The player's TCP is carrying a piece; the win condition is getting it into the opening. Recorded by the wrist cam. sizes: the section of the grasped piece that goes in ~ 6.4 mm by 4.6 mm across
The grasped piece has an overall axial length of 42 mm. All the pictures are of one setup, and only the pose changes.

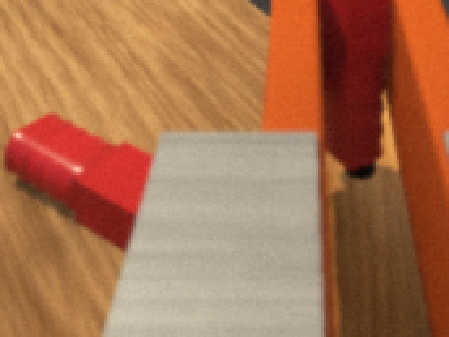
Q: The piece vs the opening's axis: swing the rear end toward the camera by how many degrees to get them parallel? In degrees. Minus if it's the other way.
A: 0
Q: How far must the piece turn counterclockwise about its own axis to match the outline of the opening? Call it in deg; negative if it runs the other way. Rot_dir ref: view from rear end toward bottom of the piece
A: -29
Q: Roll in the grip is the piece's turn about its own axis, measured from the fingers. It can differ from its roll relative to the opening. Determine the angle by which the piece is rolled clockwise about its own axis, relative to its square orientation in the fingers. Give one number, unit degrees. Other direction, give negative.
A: -27
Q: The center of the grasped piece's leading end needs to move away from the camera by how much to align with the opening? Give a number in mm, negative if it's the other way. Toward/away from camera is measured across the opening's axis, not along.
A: 4
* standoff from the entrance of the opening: 3 mm

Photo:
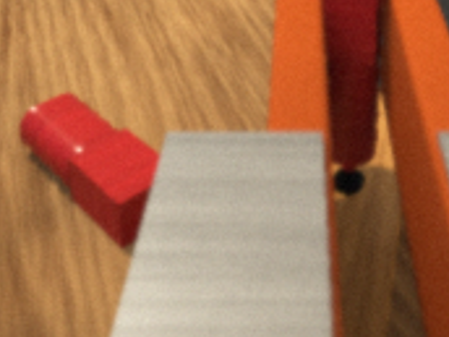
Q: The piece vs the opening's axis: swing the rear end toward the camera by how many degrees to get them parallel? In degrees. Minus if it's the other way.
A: 0
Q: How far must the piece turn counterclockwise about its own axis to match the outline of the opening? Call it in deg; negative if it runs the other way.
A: 0
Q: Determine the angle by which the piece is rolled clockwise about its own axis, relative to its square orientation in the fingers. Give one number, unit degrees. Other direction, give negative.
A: 12
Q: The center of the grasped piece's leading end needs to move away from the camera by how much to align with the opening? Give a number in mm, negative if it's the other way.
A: 0
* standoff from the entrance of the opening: 3 mm

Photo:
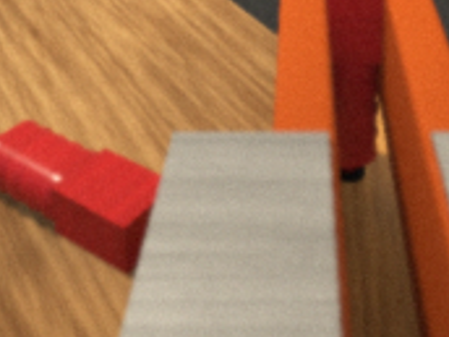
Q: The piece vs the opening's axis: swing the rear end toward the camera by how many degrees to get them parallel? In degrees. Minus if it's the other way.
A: 0
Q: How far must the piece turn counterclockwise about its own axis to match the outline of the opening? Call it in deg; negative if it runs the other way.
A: 0
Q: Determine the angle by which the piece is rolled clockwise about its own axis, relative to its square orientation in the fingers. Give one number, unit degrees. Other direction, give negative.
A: 0
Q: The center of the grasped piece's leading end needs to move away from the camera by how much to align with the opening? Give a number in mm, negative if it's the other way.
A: 0
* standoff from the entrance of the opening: 1 mm

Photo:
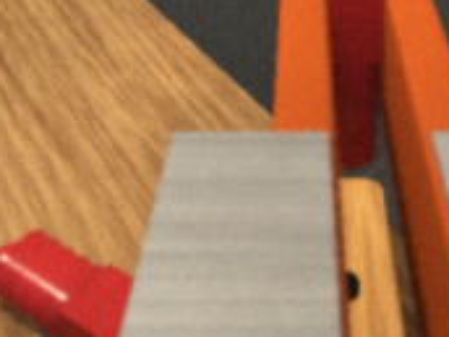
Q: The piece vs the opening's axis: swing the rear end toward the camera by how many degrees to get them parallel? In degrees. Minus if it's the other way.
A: 0
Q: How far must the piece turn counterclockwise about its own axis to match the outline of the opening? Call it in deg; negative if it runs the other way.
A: 0
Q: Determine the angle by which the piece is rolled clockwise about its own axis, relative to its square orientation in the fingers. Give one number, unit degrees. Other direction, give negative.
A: 0
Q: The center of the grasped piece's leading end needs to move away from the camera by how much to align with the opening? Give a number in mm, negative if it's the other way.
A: -2
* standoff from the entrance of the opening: 25 mm

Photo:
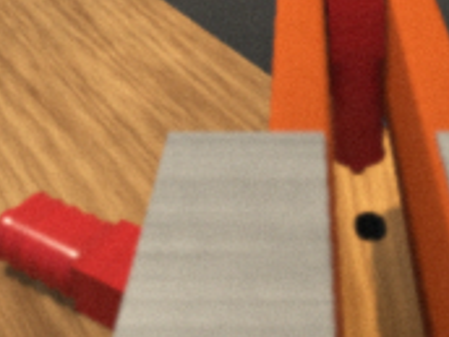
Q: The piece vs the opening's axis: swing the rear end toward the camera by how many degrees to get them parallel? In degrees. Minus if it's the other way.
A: 1
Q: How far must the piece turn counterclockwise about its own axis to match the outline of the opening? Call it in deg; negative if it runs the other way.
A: -4
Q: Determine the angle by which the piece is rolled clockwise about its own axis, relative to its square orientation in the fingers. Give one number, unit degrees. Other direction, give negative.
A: -7
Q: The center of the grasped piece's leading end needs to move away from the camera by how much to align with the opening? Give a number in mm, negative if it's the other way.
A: -1
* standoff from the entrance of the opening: 11 mm

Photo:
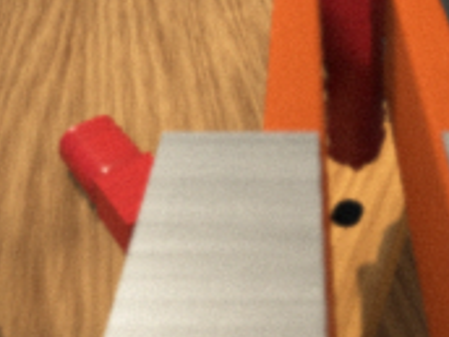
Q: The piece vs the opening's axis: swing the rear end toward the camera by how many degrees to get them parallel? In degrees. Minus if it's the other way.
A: 0
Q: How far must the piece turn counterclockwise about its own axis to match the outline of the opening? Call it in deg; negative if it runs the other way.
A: -2
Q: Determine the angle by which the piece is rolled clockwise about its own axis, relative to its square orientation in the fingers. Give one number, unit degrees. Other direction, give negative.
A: 18
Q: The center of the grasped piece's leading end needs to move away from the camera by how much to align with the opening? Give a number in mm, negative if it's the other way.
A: 2
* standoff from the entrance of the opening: 12 mm

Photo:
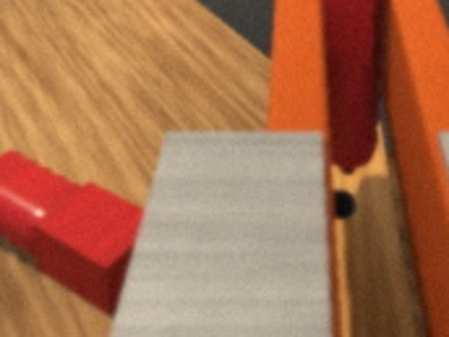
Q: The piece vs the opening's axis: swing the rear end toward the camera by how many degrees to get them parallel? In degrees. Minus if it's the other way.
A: 2
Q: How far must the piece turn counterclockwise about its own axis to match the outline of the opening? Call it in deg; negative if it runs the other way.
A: 17
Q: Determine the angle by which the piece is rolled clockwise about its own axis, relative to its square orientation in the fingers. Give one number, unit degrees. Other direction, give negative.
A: 16
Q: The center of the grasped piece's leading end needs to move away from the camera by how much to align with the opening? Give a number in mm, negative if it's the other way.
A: -3
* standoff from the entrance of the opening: 5 mm

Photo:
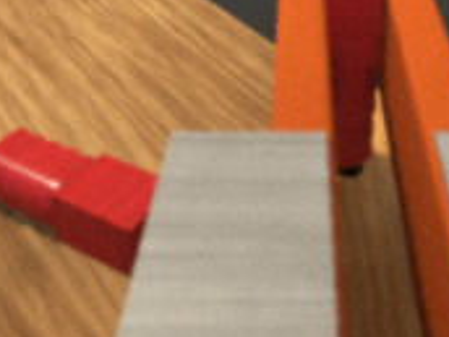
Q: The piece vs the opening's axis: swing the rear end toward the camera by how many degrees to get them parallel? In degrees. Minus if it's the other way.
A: -2
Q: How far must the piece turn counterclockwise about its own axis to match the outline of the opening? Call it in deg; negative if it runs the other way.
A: 8
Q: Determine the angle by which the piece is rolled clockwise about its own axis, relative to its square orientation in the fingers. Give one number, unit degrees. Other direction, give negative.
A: 5
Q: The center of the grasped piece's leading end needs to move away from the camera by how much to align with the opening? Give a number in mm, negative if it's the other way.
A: 1
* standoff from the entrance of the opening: 1 mm
